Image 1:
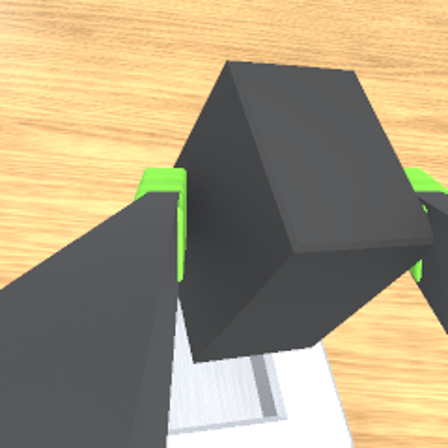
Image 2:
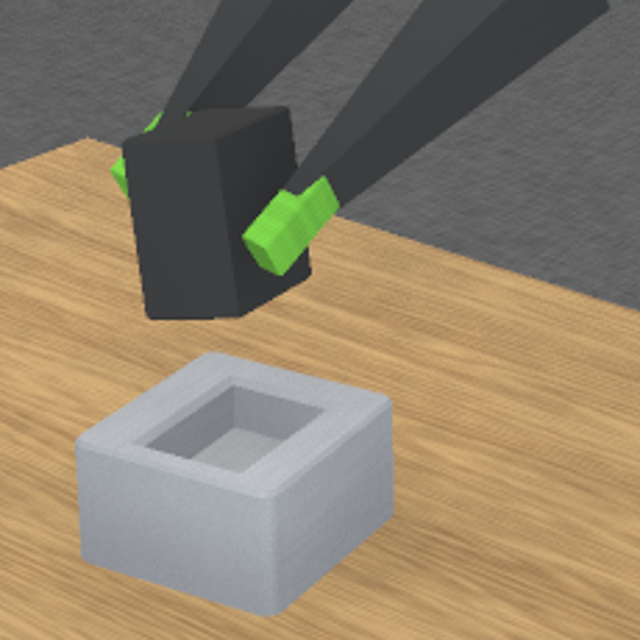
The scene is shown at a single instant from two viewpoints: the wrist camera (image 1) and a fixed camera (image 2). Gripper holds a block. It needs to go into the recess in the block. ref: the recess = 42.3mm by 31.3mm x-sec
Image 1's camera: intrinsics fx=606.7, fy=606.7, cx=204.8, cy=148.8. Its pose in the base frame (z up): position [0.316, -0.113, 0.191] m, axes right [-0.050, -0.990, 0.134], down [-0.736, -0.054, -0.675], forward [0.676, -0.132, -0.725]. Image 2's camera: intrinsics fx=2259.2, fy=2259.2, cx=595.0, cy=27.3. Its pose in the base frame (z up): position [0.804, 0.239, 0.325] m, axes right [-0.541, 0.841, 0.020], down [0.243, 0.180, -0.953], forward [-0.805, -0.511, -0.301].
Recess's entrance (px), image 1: (205, 340)
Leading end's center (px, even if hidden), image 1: (230, 272)
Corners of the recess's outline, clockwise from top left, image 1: (140, 277), (244, 269), (279, 412), (157, 428)
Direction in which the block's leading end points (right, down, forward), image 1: [-0.33, 0.60, 0.73]
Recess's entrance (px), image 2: (235, 421)
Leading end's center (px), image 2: (231, 298)
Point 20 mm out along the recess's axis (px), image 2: (233, 354)
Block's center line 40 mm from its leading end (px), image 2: (210, 152)
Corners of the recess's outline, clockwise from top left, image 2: (141, 441), (232, 378), (327, 403), (239, 468)
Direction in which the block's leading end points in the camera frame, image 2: [0.11, 0.98, 0.14]
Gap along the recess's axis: 36.1 mm
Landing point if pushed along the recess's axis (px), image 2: (234, 420)
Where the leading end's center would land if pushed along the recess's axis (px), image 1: (208, 342)
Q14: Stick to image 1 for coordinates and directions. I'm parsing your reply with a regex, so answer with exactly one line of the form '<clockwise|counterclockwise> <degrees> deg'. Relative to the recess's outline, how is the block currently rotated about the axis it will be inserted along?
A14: counterclockwise 5 deg
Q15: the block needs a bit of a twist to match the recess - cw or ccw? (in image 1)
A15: cw
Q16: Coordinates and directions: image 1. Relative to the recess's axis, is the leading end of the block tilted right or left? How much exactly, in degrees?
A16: Left, 12°
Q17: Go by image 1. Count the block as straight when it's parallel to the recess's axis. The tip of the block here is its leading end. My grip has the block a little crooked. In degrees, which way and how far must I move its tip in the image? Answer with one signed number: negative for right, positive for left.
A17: -12°
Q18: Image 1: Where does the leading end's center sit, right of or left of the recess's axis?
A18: Right
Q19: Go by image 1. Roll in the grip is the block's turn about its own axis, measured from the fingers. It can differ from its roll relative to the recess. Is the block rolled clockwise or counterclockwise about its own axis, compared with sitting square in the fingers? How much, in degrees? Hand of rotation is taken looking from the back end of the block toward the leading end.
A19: Counterclockwise, 14°
